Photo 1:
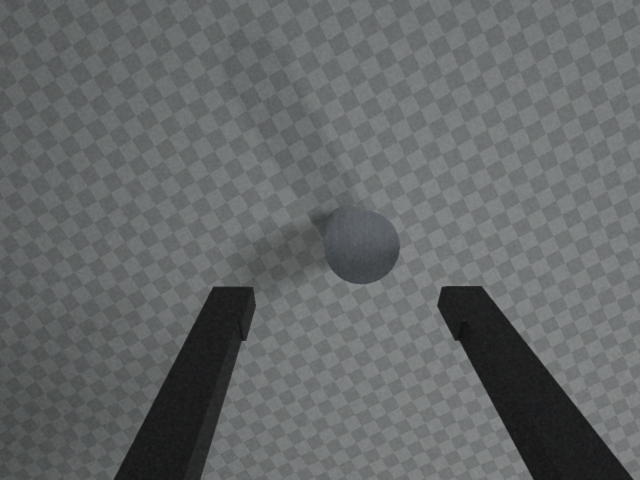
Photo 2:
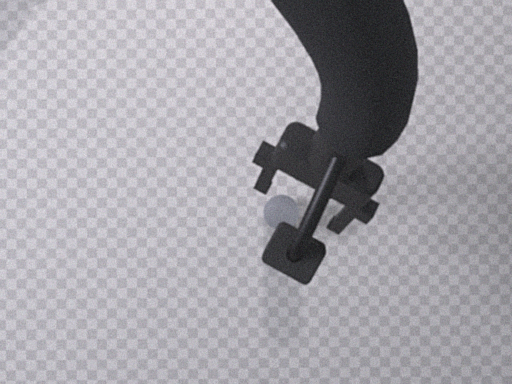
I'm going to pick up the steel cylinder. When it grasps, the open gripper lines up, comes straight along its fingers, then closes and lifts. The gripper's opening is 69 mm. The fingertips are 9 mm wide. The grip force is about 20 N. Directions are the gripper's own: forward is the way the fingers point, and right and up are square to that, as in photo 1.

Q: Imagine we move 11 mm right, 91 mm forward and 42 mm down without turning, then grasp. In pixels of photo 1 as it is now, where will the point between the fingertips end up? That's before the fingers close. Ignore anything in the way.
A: [349, 259]

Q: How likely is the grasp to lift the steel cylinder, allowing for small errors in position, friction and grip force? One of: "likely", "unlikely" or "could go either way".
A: unlikely
